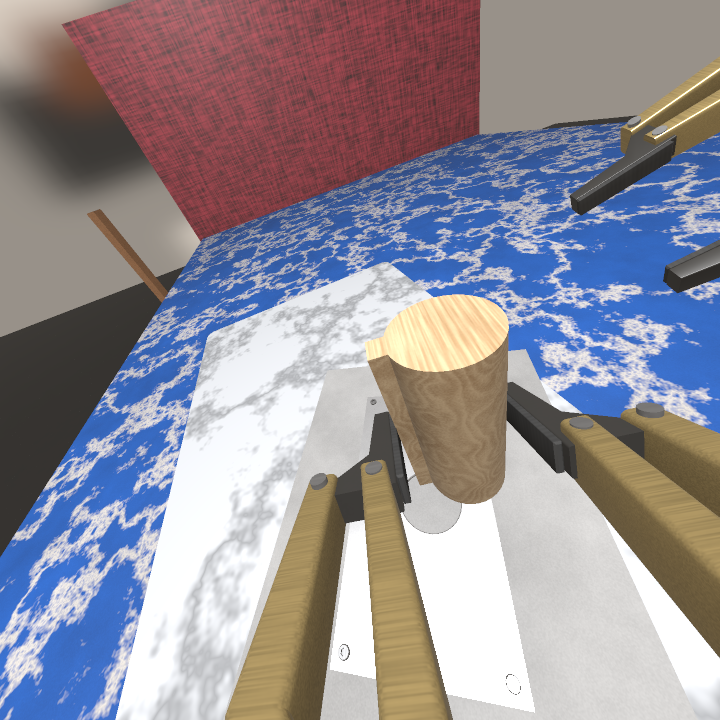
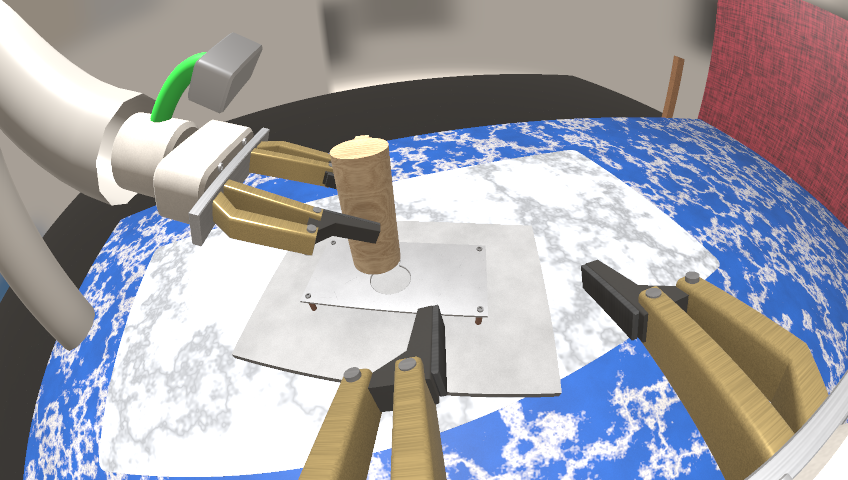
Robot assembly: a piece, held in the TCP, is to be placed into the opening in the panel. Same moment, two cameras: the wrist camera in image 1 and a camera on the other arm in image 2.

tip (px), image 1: [464, 465]
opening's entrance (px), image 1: [430, 499]
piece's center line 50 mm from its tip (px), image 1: [451, 392]
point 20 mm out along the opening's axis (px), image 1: [425, 483]
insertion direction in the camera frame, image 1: [0.26, 0.73, 0.64]
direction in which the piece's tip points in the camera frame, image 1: [0.31, 0.72, 0.62]
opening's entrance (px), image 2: [390, 278]
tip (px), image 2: [376, 258]
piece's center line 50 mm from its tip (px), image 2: [365, 190]
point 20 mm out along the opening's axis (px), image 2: [387, 260]
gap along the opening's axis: 39.9 mm
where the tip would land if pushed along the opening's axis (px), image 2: [385, 296]
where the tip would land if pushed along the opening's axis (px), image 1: [466, 501]

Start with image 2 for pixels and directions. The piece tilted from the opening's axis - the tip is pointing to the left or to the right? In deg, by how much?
left, 1 degree

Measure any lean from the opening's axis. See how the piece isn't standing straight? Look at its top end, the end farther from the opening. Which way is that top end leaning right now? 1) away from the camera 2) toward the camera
1

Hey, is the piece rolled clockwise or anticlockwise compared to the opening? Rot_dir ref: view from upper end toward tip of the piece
anticlockwise

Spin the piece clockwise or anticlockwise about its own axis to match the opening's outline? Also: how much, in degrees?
clockwise, 12 degrees

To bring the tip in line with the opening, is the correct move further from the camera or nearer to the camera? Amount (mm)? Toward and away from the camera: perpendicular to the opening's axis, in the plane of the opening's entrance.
further, 17.5 mm

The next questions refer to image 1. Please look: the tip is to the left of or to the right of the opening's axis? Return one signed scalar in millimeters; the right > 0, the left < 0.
+18.7
